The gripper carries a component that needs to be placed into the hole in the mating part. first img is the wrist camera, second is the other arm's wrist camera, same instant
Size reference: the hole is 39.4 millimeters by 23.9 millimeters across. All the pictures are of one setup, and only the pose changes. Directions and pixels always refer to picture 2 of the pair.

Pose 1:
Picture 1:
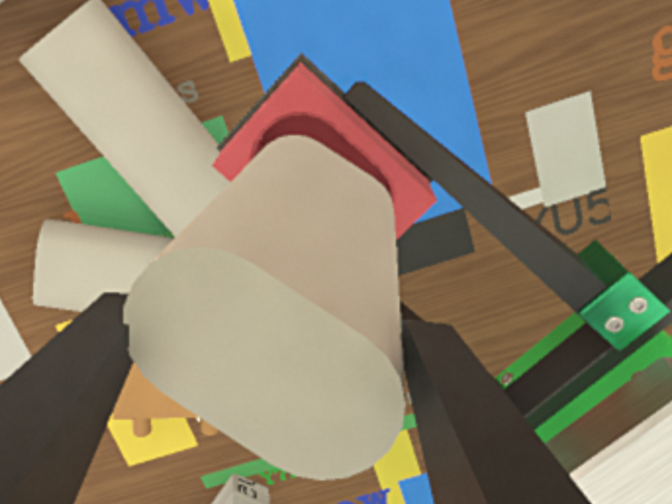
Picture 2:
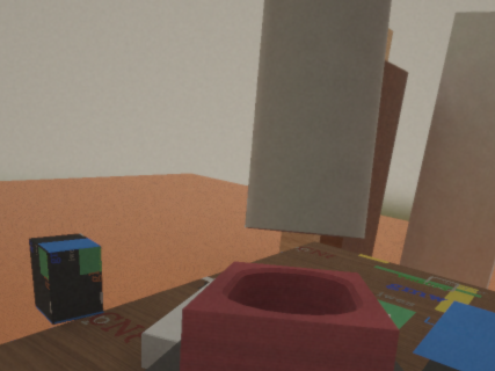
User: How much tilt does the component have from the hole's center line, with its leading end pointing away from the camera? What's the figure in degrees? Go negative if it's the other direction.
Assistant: -5
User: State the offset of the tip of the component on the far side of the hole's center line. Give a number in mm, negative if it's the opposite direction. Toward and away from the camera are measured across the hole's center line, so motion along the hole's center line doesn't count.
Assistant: 0
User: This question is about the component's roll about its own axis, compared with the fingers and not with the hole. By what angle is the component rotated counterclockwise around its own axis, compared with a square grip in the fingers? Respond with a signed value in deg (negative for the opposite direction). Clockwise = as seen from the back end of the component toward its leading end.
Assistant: -27
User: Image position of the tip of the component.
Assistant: [298, 232]

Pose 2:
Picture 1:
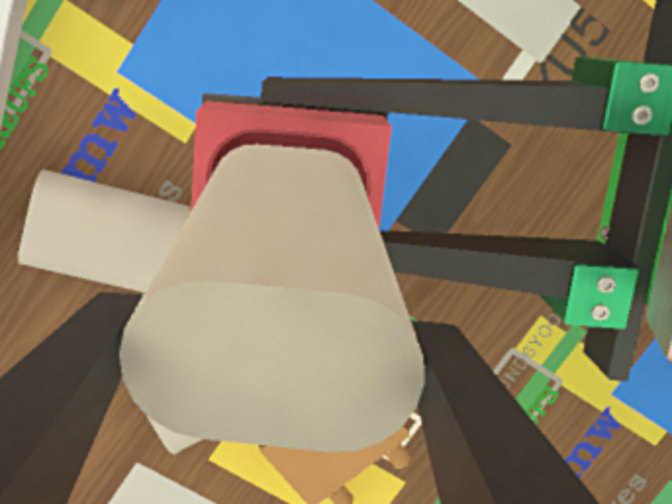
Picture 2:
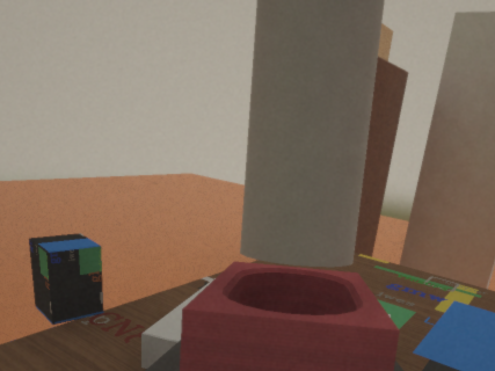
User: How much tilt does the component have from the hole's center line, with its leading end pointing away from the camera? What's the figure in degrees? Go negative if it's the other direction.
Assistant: 0
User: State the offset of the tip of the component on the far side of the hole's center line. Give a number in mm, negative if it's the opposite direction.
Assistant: 0
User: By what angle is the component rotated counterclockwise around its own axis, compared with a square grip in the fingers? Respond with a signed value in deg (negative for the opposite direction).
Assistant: 0
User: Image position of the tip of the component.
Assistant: [296, 251]
